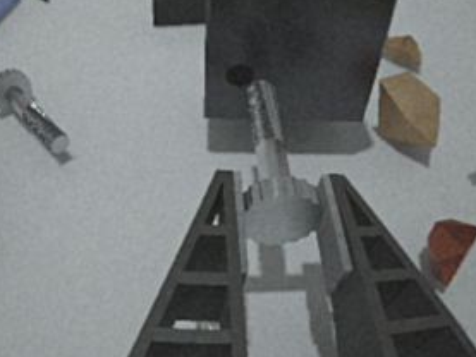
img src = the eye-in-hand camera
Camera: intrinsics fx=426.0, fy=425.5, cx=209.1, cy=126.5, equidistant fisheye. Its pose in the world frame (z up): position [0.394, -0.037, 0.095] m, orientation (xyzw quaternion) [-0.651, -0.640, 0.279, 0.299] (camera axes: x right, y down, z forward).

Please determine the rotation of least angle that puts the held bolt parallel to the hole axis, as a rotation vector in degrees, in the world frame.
[0, 0, -1]

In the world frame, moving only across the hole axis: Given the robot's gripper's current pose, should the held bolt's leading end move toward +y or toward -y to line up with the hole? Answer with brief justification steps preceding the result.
Move to the right ≈ -7.4 mm, along [0.04, 0.99, 0.17]
Move away from the viewer ≈ -1.1 mm, along [0.01, 0.17, -0.99]
y: -7.4 × 0.99 + -1.1 × 0.17 = -7.5 mm
Answer: -y

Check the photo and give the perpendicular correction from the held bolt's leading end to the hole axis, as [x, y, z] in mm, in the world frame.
[-0.3, -7.5, -0.1]

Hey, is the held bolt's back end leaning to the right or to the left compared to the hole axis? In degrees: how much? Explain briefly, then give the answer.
Leading end at x=260, y=90
50 mm back along its center line: x=277, y=193
If it were straight, that would be at x=274, y=193
The difference has a component of 3.2 px to the right
At about 3.42 px/mm, that's 3.2 / 3.42 = 0.9 mm
Its back end leans asin(0.9 / 50) = 1° that way, so its leading end points to the left
Answer: right, 1 degree

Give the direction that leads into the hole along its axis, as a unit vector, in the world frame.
[-1.00, 0.04, 0.00]
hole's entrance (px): x=239, y=75
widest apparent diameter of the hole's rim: 28 px
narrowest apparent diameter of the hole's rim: 23 px
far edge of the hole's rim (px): x=241, y=87
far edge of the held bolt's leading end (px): x=261, y=100
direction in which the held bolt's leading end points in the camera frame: [-0.01, -0.67, 0.75]
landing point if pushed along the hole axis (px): x=258, y=76
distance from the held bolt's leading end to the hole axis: 7.5 mm
